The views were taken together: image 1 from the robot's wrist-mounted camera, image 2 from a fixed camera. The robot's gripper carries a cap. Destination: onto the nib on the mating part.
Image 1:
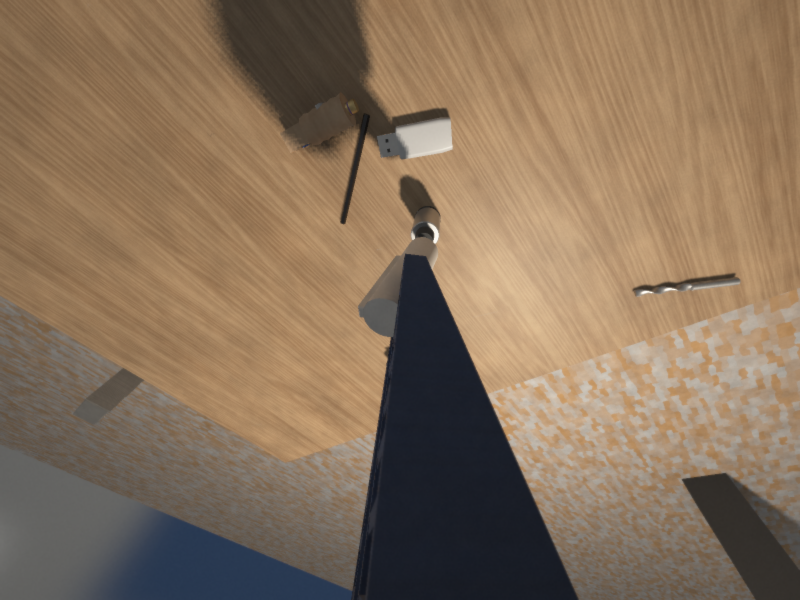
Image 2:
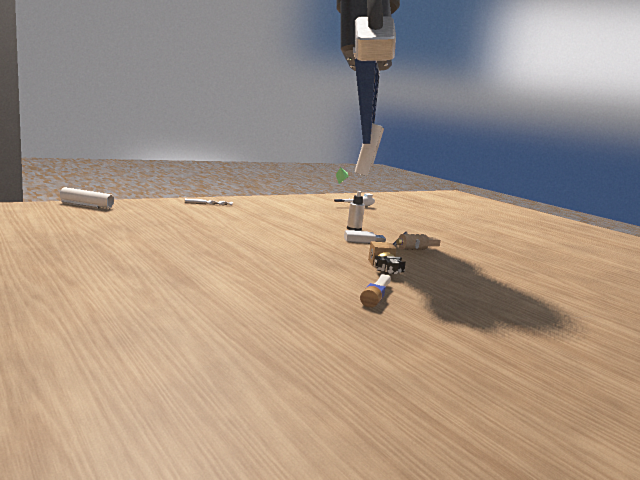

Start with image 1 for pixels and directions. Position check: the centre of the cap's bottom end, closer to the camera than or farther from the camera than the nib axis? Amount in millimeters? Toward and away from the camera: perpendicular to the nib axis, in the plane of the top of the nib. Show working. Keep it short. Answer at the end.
Image 1: leading end at x=422, y=252, nib at x=423, y=245
Image 2: leading end at x=361, y=173, nib at x=359, y=191
Let g be the gap along the axis, d the offset away from image 1's camera, and s the offset to the right in image 1
s ≈ 0.3 mm
In image 1 it looks 3.1 mm out along the axis: 0.42 g + 0.91 d = 3.1
In image 2 it looks 20.0 mm out along the axis: 0.99 g + 0.16 d + 0.01 s = 20.0
Solving: g = 21.2 mm, d = -6.4 mm
=> Closer, 6.4 mm

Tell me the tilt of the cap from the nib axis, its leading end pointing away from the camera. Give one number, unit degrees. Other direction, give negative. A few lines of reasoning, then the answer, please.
Leading end at x=422, y=252
50 mm back along its center line: x=391, y=307
If it were straight, that would be at x=412, y=314
The difference has a component of 2.8 px closer to the camera
At about 2.26 px/mm, that's 2.8 / 2.26 = 1.2 mm
Its rear end leans asin(1.2 / 50) = 1° that way, so its leading end points farther from the camera
=> +1

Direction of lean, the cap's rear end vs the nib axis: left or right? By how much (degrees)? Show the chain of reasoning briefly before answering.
Leading end at x=422, y=252
50 mm back along its center line: x=391, y=307
If it were straight, that would be at x=412, y=314
The difference has a component of 22.4 px left
At about 2.88 px/mm, that's 22.4 / 2.88 = 7.8 mm
Its rear end leans asin(7.8 / 50) = 9° that way, so its leading end points right
=> Left, 9 deg
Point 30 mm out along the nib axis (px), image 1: x=418, y=271
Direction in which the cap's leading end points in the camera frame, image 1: [0.28, -0.51, 0.81]
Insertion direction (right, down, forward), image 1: [0.13, -0.56, 0.82]
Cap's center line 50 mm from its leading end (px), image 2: x=373, y=130
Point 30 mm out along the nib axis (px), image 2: x=362, y=165
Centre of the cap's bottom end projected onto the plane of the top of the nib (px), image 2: x=358, y=191
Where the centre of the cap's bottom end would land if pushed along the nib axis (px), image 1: x=425, y=235
